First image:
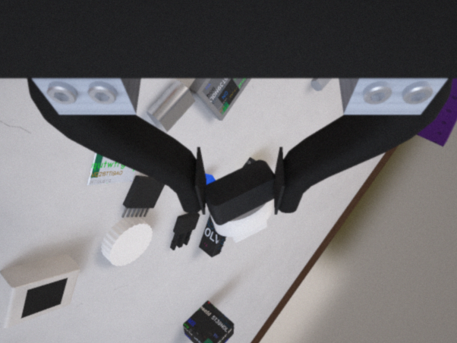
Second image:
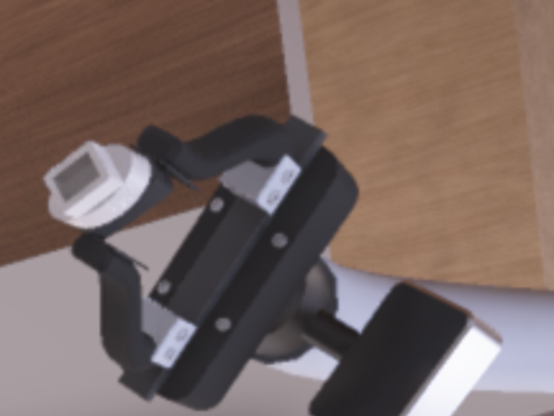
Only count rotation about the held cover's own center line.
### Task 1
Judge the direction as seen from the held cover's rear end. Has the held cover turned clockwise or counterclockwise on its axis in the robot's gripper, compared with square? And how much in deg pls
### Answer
counterclockwise, 27 degrees
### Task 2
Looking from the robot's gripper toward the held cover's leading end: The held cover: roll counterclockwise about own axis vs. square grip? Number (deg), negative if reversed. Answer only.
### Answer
27
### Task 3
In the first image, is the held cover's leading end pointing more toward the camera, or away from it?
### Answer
away
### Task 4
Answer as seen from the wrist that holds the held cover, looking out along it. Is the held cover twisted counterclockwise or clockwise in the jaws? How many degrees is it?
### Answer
counterclockwise, 27 degrees
